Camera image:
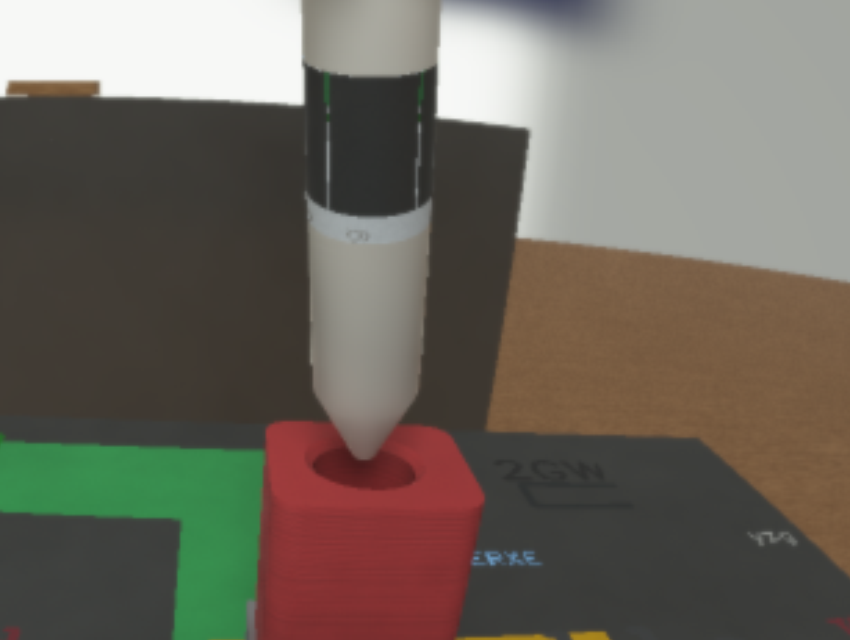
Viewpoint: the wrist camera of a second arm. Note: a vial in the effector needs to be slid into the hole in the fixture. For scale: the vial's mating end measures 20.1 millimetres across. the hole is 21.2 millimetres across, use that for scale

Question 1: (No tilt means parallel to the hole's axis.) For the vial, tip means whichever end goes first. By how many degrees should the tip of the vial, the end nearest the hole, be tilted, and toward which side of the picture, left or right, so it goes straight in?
4° to the left
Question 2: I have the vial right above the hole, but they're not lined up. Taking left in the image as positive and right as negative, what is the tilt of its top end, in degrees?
4°
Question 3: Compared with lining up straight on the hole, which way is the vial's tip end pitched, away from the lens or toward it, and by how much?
Away from the lens, 20°
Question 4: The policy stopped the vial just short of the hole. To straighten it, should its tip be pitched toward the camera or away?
Its tip should be pitched toward the camera.
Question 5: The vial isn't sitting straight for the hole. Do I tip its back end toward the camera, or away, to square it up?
Away
